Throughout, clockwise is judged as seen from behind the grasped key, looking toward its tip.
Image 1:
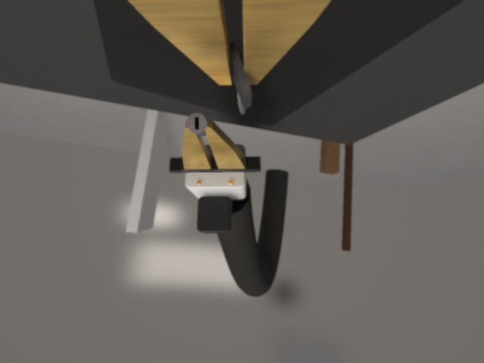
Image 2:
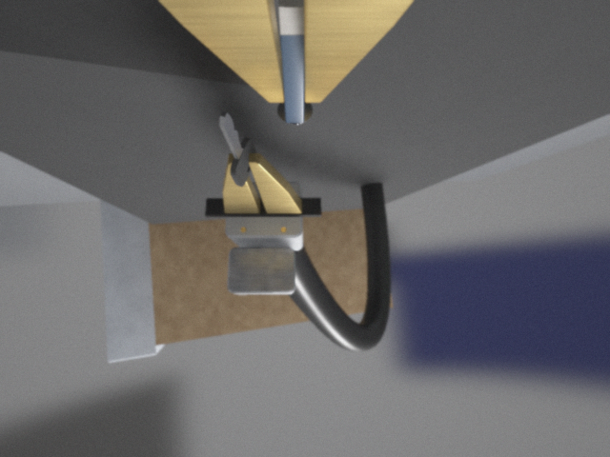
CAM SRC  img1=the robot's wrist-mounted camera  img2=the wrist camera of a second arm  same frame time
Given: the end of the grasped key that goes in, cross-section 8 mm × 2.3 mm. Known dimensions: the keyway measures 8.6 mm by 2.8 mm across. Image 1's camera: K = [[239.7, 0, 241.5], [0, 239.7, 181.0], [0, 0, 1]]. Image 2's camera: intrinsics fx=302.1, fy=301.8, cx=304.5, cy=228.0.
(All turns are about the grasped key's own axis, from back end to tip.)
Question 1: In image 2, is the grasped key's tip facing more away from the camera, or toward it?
Toward
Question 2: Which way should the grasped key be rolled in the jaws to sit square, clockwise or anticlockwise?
Clockwise
